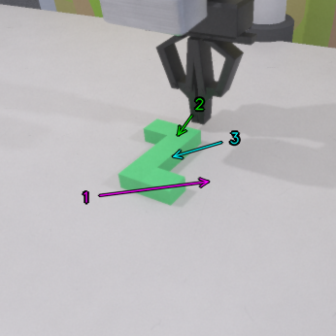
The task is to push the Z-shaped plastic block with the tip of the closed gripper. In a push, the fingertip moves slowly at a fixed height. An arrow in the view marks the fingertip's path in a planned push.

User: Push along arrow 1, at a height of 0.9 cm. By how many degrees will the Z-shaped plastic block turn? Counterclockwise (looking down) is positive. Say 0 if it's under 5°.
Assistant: 32
